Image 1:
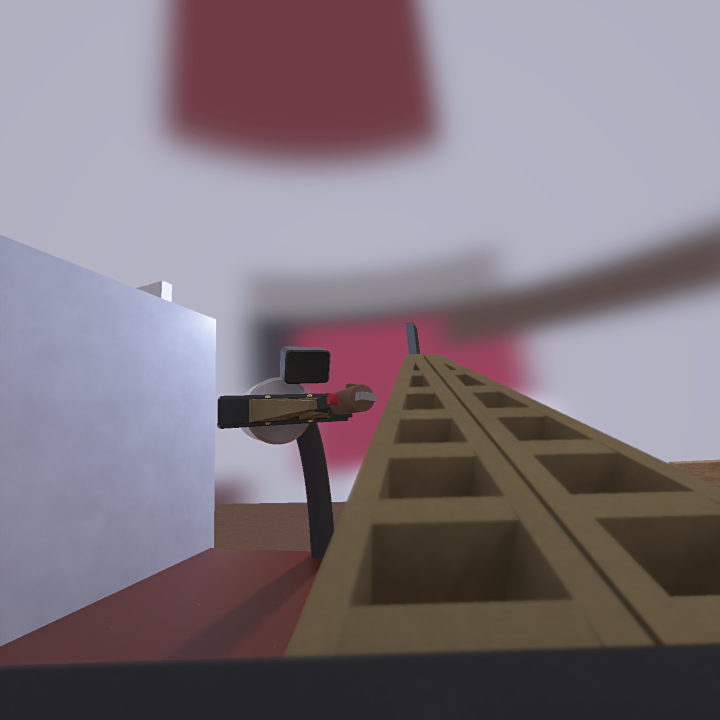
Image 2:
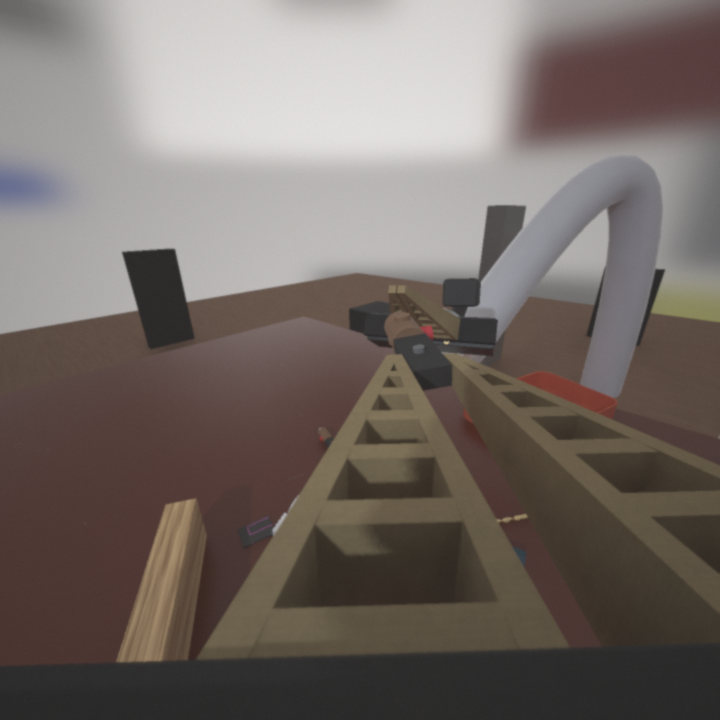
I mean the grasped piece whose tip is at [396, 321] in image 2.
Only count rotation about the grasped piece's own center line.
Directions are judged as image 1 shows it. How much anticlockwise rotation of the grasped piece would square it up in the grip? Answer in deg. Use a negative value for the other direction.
9
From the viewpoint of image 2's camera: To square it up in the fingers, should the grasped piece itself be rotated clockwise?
Yes
